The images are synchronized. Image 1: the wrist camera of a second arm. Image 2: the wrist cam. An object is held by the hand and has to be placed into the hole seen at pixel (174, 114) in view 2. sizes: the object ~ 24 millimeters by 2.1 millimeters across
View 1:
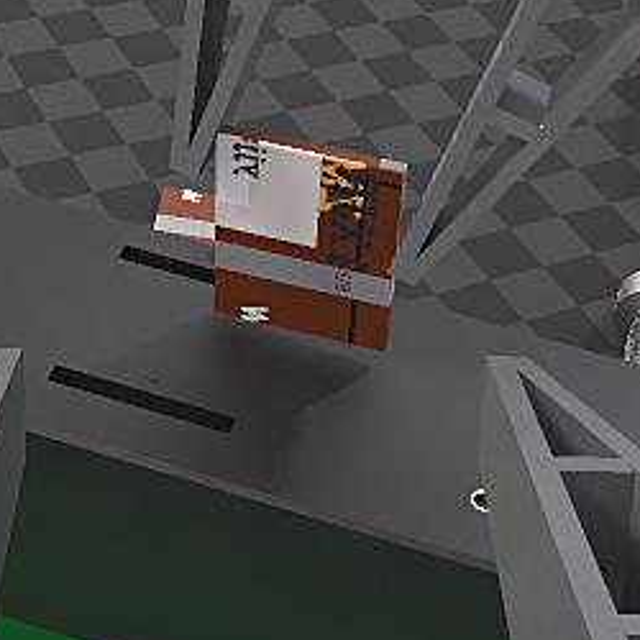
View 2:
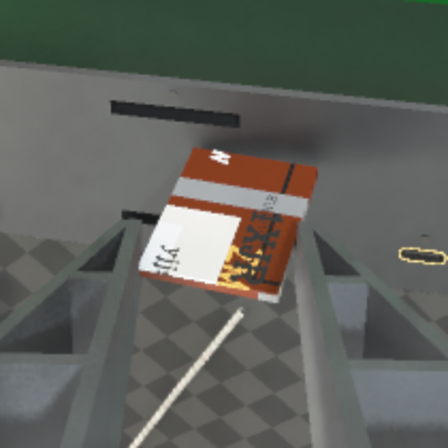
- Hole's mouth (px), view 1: (204, 274)
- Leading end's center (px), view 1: (300, 327)
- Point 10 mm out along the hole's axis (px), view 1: (211, 220)
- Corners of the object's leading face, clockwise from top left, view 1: (218, 302), (387, 342), (384, 353), (214, 312)
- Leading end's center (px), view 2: (255, 160)
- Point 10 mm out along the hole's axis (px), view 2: (160, 144)
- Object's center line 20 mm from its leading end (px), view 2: (226, 234)
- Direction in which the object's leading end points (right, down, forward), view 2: [0.29, -0.65, 0.71]
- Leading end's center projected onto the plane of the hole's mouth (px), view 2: (257, 154)
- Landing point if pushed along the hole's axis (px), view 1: (298, 337)

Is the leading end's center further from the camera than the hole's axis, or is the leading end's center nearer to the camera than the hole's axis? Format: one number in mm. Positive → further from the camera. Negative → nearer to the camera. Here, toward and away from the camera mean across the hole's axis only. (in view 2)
1.8

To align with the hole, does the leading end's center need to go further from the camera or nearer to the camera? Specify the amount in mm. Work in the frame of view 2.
Nearer, 1.8 mm

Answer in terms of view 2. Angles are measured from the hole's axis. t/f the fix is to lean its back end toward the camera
true

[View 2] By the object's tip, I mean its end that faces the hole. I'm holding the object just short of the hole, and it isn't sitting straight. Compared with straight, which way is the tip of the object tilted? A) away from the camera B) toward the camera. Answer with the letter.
B
